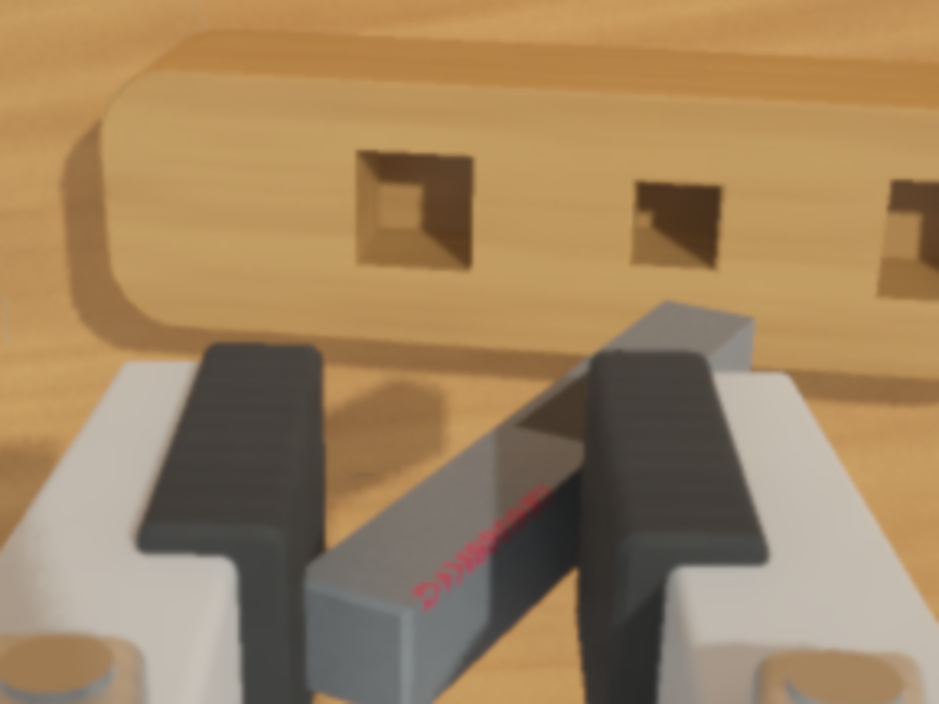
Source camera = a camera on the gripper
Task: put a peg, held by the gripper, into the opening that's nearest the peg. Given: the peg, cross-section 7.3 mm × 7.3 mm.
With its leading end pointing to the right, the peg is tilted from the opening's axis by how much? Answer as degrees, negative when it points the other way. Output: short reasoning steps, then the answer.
Leading end at [708, 351]
50 mm back along its center line: [362, 641]
If it were straight, that would be at [689, 696]
The difference has a component of 334.4 px to the left
At about 18.8 px/mm, that's 334.4 / 18.8 = 17.8 mm
Its back end leans asin(17.8 / 50) = 21° that way, so its leading end points to the right
So: +21

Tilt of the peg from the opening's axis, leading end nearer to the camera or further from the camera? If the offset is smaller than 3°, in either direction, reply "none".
none

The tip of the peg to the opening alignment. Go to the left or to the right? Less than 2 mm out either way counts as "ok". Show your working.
Leading end at [708, 351], opening at [675, 227]
Gap along the axis ≈ 33.1 mm
Pushed straight in, it lands at [715, 224]
Its miss has a component of 39.8 px to the right
Scale that way ≈ 10.86 px/mm
Offset = 39.8 / 10.86 = 3.7 mm
So: Left

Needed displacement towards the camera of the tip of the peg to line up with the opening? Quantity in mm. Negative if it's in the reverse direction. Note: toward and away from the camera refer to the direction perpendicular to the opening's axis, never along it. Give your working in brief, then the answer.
Leading end at [708, 351], opening at [675, 227]
Gap along the axis ≈ 33.1 mm
Pushed straight in, it lands at [715, 224]
Its miss has a component of 4.9 px nearer to the camera
Scale that way ≈ 10.48 px/mm
Offset = 4.9 / 10.48 = 0.5 mm
So: -0.5

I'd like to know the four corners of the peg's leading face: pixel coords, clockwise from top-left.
[672, 304], [751, 320], [744, 398], [666, 382]

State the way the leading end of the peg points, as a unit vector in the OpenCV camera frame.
[0.49, -0.39, 0.78]
